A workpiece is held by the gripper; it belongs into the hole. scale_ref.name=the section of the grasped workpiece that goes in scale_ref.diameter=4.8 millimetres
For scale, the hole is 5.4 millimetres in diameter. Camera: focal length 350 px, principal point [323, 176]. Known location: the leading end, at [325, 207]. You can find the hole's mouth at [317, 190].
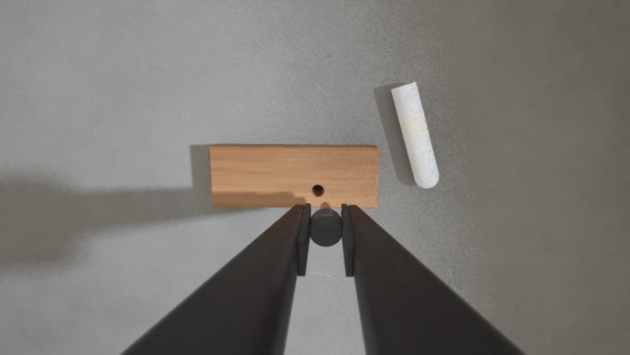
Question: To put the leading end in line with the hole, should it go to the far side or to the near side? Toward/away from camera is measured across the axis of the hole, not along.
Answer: Near side

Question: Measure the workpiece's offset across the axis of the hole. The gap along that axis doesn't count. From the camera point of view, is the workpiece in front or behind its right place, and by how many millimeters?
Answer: Behind, 4.0 mm
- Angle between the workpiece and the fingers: 1.8°
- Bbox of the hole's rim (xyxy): [311, 184, 323, 196]
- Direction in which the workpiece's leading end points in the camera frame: [0.01, -0.18, 0.98]

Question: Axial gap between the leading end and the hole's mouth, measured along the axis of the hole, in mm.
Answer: Hard to tell from nearly end-on: probably 6 to 22 mm. A side view would help.
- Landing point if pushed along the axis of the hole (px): [325, 200]

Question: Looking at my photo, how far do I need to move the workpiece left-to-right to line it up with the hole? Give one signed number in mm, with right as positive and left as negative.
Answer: -3.8 mm

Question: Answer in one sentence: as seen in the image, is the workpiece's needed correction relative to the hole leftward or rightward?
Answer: Its needed correction is leftward.
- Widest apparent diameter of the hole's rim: 12 px
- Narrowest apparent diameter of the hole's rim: 12 px

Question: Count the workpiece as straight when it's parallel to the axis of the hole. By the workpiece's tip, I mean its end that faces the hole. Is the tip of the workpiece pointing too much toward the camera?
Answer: No
